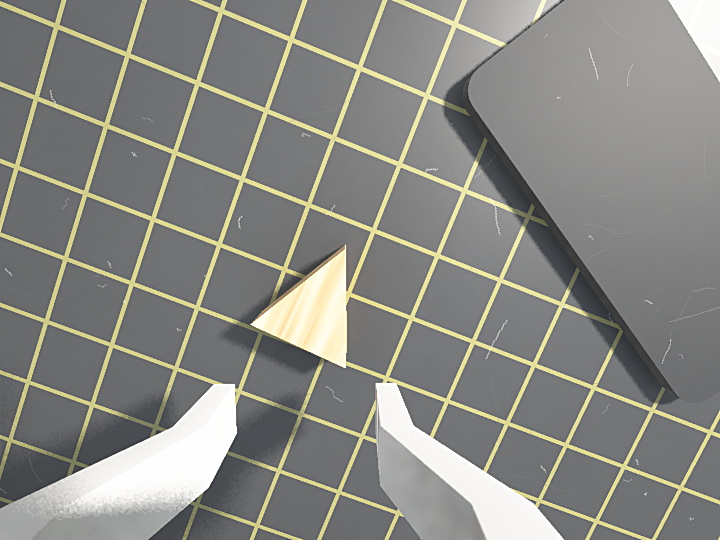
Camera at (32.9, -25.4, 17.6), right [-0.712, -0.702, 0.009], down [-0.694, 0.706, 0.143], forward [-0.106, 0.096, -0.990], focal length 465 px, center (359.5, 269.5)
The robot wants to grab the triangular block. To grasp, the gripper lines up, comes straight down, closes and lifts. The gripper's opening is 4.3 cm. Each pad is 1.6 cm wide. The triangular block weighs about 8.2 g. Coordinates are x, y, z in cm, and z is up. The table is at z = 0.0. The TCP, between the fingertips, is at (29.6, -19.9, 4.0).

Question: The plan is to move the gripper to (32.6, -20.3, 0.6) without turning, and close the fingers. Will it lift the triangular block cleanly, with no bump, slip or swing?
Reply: No.

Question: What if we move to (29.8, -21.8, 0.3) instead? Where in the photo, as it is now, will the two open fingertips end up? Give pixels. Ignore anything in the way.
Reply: (292, 328) and (404, 328)
